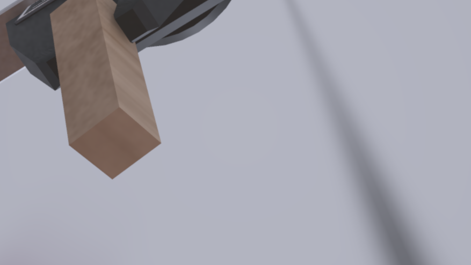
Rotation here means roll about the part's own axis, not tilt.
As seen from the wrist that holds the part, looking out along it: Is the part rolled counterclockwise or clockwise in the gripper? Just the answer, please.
Clockwise

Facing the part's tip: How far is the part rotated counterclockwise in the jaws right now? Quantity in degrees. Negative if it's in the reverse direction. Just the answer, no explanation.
7
